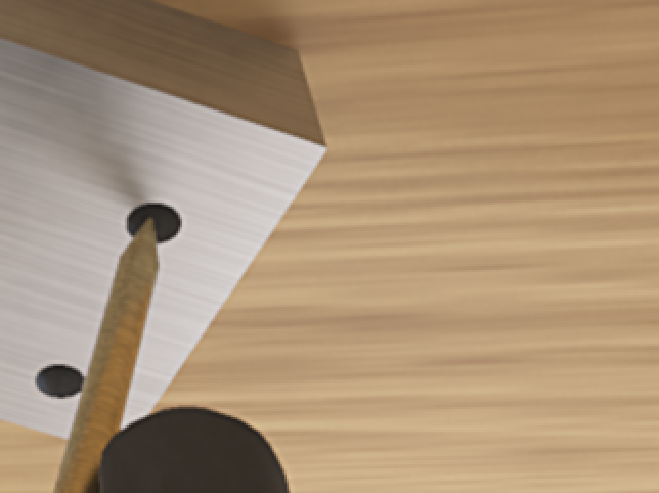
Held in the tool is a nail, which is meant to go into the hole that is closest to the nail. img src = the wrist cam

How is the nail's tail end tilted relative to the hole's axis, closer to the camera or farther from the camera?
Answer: farther

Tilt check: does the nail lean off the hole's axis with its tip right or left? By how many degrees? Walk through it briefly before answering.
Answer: Tip at [150, 220]
20 mm back along its center line: [100, 410]
If it were straight, that would be at [166, 403]
The difference has a component of 67.1 px left
At about 13.74 px/mm, that's 67.1 / 13.74 = 4.9 mm
Its tail end leans asin(4.9 / 20) = 14° that way, so its tip points right
=> 14° right

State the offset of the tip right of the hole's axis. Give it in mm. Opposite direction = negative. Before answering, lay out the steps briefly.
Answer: Tip at [150, 220], hole at [153, 223]
Gap along the axis ≈ 0.2 mm
Pushed straight in, it lands at [150, 218]
Its miss has a component of 2.8 px left
Scale that way ≈ 11.62 px/mm
Offset = 2.8 / 11.62 = 0.2 mm
=> -0.2
